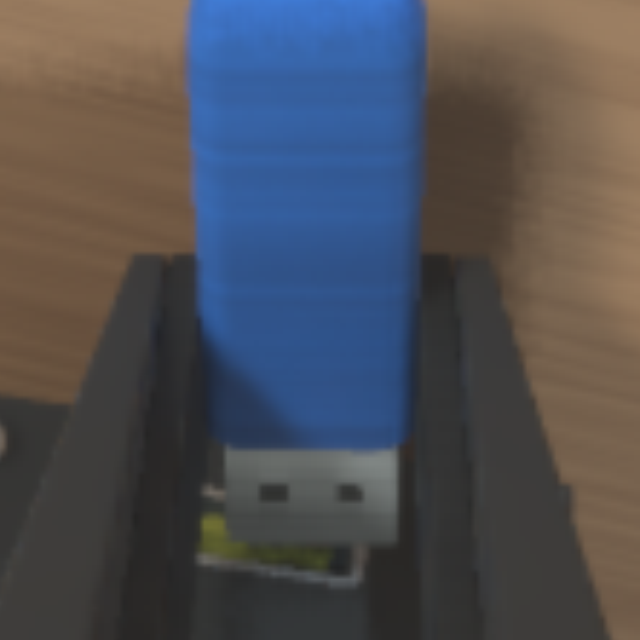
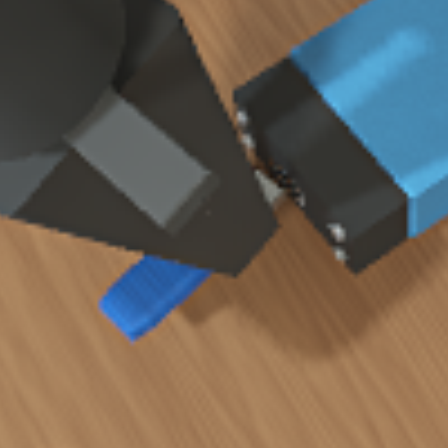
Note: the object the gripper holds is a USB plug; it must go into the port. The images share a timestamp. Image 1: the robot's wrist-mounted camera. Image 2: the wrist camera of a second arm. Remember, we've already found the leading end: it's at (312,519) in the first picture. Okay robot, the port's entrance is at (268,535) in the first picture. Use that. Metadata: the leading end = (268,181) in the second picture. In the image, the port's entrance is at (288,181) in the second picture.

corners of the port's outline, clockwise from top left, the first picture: (186,493), (356,520), (353,578), (178,551)
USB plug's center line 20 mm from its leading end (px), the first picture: (310,326)
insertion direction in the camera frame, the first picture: [-0.16, 0.79, 0.59]
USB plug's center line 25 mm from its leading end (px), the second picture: (196,247)
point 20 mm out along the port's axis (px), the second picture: (222,225)
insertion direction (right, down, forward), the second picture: [0.80, -0.55, 0.25]
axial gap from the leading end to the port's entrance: 0.0042 m
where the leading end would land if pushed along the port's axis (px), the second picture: (281,172)
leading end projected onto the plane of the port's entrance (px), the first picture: (303,556)

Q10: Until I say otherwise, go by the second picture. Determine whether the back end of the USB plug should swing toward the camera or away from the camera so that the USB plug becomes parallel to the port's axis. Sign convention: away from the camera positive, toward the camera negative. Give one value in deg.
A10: 4

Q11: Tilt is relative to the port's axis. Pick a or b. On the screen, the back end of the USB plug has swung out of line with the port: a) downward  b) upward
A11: a

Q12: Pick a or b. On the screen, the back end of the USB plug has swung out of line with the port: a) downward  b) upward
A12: a

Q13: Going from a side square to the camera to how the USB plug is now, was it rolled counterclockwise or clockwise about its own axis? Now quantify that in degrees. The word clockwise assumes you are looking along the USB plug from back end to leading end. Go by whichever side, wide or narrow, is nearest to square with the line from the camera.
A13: Hard to tell from this view: somewhere between 5° clockwise and 39° counterclockwise. I'd look again from closer, or from another side.

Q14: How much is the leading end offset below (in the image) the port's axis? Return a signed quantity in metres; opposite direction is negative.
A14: -0.0029

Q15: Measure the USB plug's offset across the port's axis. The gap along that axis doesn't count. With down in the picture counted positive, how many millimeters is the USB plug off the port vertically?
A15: -2.9 mm

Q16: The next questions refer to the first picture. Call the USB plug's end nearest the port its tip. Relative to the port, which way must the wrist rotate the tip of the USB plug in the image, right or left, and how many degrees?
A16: Left, 9 degrees
